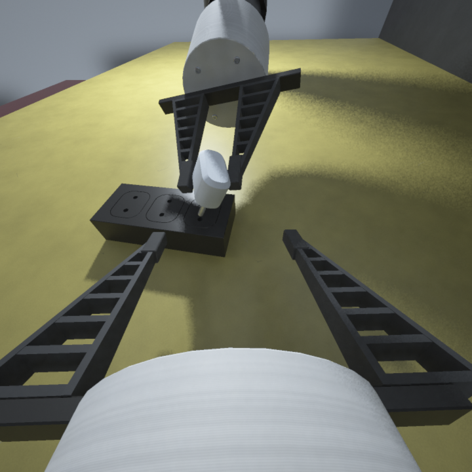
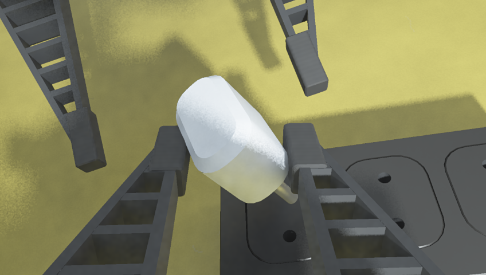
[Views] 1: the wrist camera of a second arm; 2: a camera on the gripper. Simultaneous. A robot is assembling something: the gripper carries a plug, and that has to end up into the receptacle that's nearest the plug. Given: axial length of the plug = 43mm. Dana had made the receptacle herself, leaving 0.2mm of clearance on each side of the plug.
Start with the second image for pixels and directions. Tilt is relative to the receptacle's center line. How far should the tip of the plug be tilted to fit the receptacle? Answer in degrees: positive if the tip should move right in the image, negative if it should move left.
-25°
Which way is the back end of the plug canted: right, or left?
It's canted left.
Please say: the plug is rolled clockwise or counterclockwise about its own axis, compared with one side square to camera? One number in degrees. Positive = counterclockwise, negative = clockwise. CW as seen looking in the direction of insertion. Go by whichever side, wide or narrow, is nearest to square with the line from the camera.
-13
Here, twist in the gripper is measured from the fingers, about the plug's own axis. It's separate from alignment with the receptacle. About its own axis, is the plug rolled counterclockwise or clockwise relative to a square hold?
Counterclockwise
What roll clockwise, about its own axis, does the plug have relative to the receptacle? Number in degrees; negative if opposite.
-22
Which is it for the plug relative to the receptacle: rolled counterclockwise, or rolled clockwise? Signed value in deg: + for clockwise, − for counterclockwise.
-22
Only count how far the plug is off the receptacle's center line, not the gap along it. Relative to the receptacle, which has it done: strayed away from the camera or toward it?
away
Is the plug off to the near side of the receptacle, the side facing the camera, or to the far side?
far
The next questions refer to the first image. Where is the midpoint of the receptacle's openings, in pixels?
x=202, y=211
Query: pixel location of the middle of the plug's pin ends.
x=199, y=205
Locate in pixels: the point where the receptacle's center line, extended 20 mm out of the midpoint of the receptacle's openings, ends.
x=199, y=194
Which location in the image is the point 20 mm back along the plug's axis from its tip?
x=206, y=189
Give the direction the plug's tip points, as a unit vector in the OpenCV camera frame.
[-0.38, 0.53, 0.76]
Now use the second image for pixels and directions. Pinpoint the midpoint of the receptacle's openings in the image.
x=287, y=212
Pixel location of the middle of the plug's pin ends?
x=281, y=180
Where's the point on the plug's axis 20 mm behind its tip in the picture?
x=249, y=153
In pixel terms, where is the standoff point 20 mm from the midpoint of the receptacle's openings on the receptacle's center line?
x=280, y=182
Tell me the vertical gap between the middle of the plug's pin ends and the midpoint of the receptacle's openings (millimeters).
13
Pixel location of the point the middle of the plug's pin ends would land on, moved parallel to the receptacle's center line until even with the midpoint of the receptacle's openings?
x=285, y=199
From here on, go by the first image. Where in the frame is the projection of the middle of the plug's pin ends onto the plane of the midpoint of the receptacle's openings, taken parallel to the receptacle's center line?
x=201, y=216
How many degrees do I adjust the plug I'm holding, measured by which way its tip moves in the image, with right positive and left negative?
23°
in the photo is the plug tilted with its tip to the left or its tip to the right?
left
